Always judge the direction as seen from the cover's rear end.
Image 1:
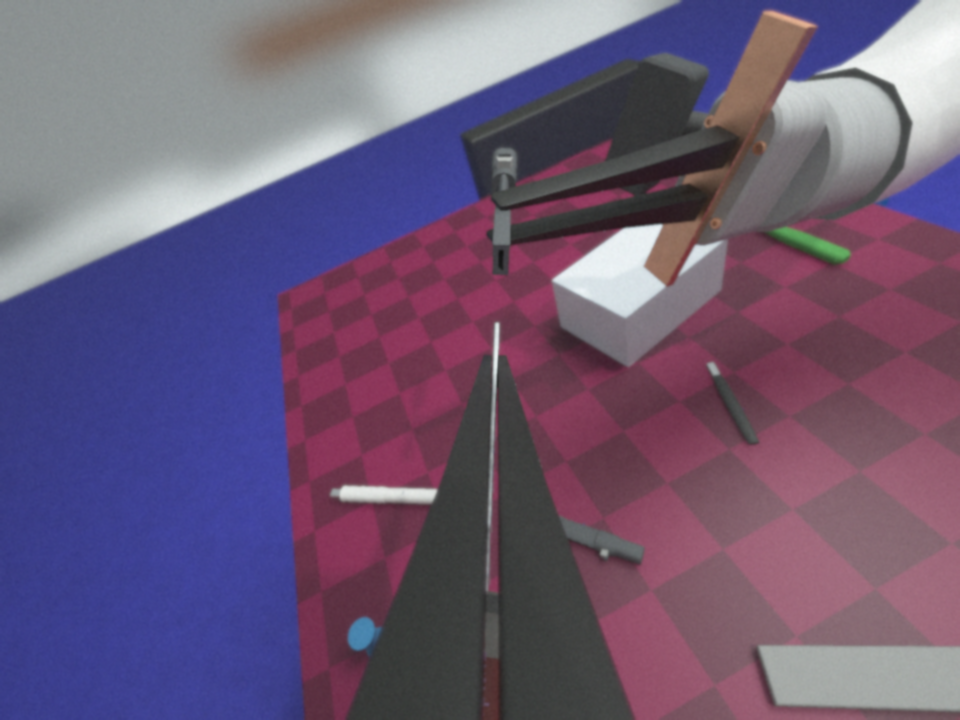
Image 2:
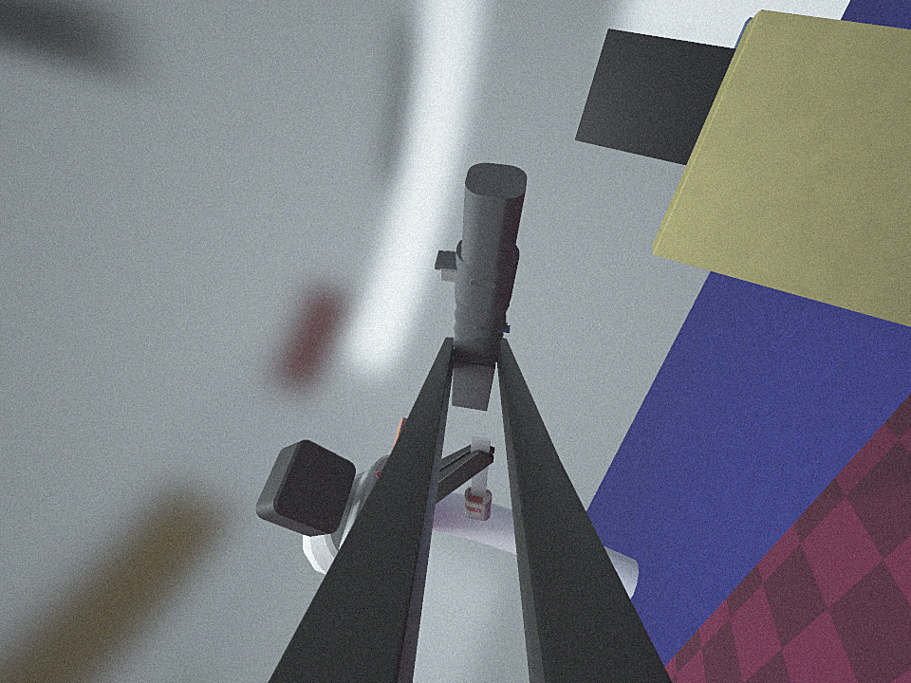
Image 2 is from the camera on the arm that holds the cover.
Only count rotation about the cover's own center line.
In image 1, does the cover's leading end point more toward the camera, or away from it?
Toward
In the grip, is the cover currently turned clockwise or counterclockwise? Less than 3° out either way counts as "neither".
Clockwise
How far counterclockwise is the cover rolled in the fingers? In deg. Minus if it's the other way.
-7
